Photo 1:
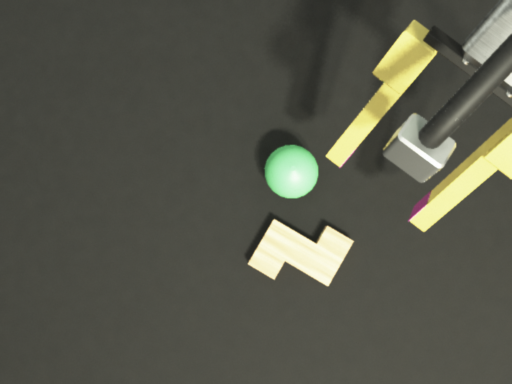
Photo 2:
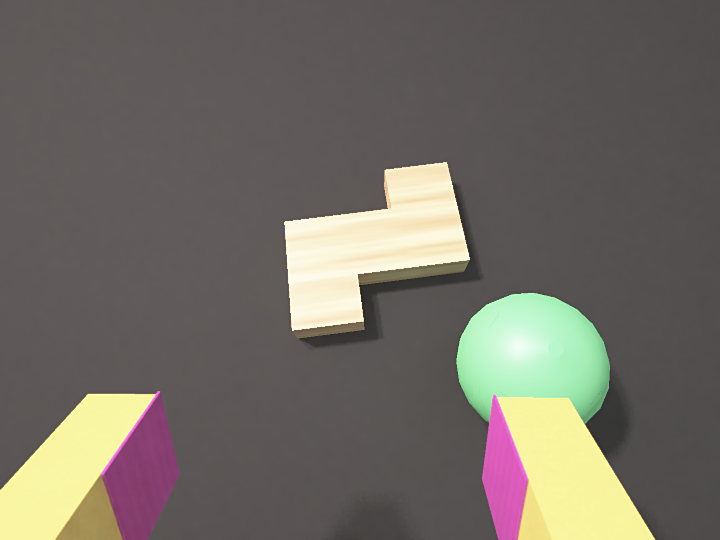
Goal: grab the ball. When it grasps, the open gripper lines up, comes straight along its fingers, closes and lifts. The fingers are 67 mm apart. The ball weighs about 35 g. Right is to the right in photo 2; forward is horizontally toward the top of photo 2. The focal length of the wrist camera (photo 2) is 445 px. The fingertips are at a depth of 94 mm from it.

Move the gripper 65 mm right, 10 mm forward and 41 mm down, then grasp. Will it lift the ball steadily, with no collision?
No.
